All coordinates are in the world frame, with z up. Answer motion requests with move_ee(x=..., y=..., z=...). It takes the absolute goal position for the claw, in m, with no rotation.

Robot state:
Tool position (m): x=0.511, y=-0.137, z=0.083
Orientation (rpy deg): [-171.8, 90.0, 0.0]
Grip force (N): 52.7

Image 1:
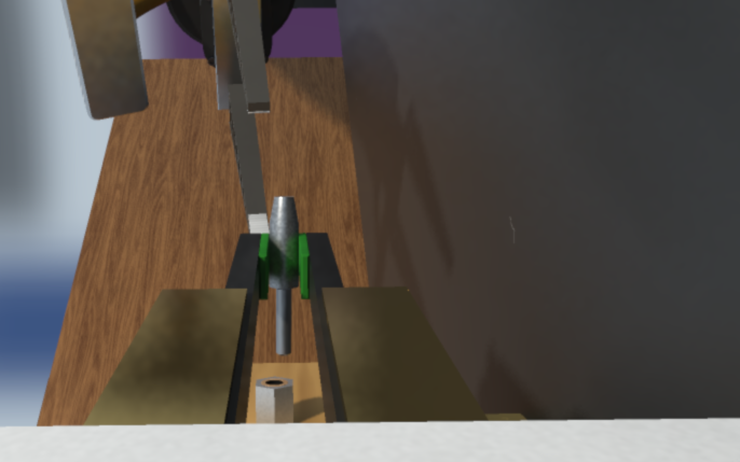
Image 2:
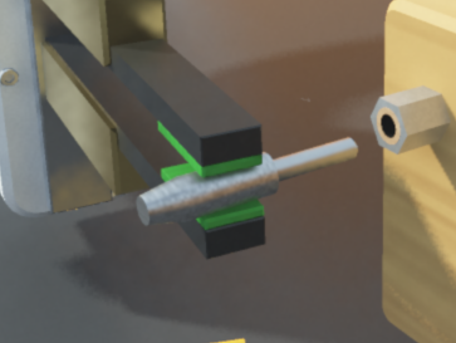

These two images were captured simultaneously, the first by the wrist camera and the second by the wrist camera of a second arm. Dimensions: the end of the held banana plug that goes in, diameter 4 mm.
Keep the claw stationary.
move_ee(x=0.511, y=-0.137, z=0.083)
